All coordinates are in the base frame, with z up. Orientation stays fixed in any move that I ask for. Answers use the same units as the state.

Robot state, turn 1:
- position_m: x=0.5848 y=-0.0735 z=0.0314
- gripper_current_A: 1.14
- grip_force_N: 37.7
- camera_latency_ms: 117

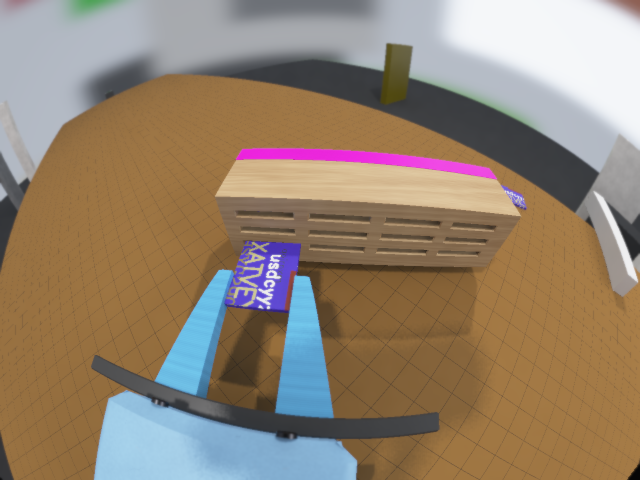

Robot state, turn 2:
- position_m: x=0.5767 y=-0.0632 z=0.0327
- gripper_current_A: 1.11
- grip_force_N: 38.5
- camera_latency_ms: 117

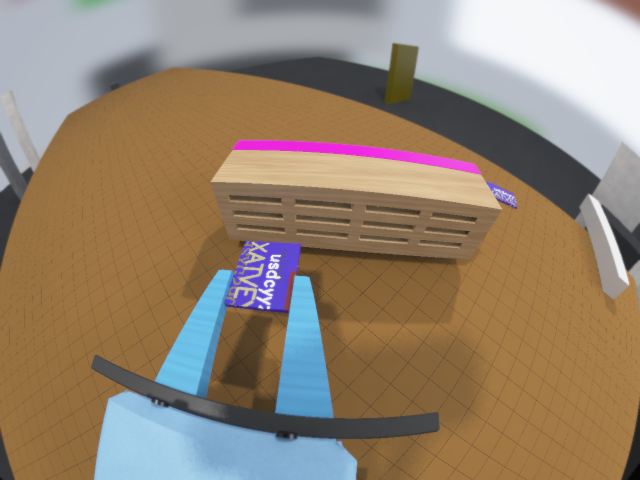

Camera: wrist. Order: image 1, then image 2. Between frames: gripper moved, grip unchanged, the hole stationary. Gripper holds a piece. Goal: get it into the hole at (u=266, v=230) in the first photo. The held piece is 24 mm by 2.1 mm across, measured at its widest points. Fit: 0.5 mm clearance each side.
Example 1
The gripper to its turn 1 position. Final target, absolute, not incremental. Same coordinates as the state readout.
x=0.5848 y=-0.0735 z=0.0314
